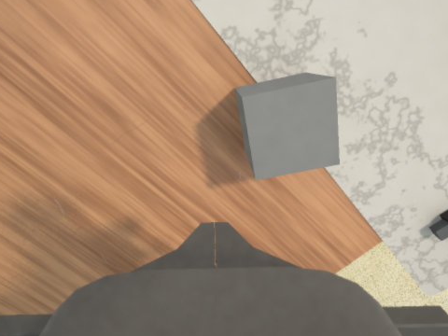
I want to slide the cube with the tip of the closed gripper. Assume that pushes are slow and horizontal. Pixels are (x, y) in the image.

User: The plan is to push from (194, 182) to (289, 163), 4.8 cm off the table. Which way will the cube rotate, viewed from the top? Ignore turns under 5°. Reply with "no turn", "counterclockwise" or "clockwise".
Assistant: counterclockwise
